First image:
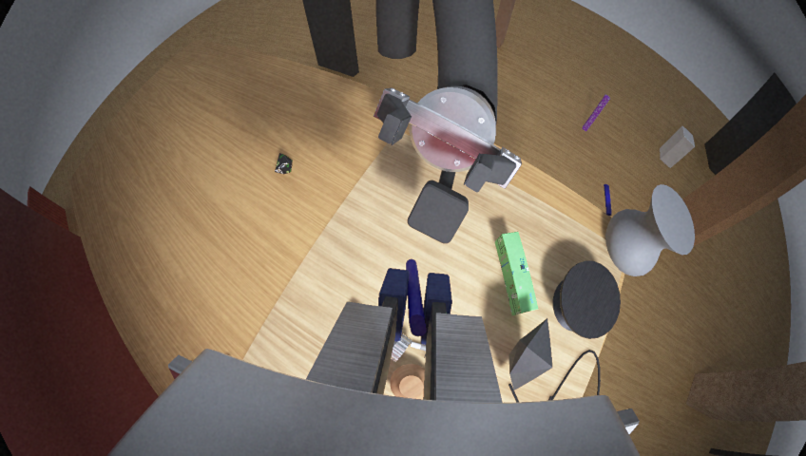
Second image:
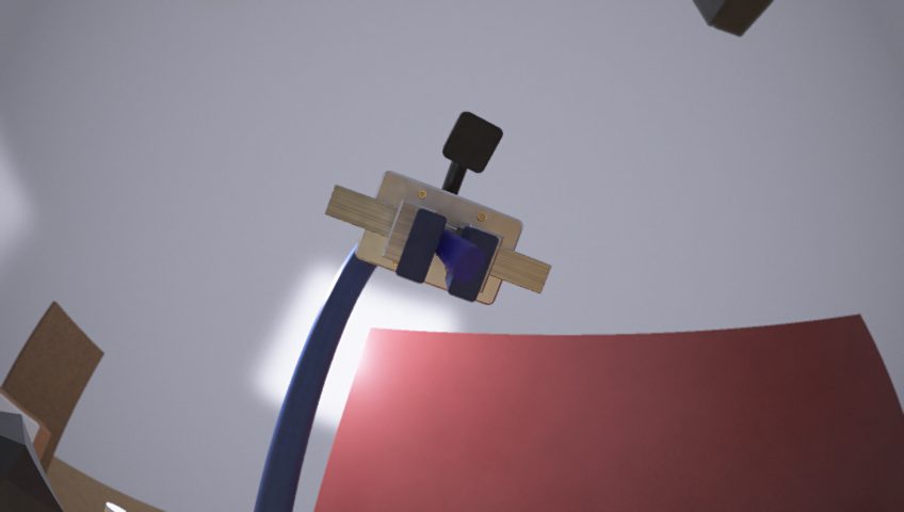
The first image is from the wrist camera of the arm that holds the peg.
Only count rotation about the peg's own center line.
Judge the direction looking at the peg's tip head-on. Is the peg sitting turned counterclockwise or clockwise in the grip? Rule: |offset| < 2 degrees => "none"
Clockwise

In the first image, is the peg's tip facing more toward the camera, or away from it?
Away

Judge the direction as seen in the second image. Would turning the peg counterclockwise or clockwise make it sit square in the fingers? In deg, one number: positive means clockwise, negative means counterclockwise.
-15

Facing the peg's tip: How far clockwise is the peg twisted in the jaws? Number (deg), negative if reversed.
15

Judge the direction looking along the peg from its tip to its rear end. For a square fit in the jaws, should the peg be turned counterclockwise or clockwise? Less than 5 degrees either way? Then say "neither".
Counterclockwise
